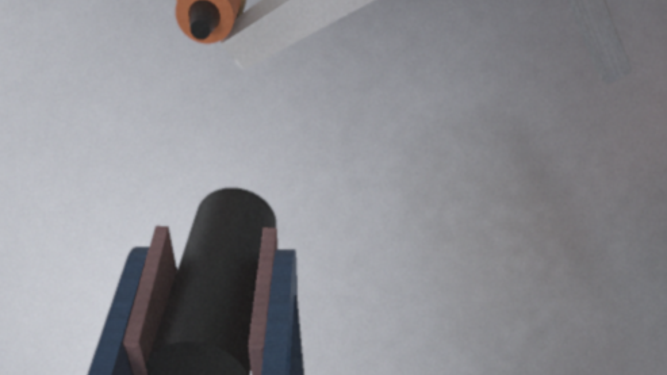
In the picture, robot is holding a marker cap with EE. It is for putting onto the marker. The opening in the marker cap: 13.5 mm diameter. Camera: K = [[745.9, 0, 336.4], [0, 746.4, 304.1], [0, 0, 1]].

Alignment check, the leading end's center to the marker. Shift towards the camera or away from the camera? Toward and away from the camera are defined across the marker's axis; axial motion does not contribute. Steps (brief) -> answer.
Leading end at [236, 221], marker at [200, 30]
Gap along the axis ≈ 20.1 mm
Pushed straight on, it lands at [244, 167]
Its miss has a component of 122.0 px away from the camera
Scale that way ≈ 4.46 px/mm
Offset = 122.0 / 4.46 = 27.4 mm
So: towards
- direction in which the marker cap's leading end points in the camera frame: [0.04, -0.66, 0.75]
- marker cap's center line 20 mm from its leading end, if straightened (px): [227, 287]
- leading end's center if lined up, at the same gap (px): [186, 76]
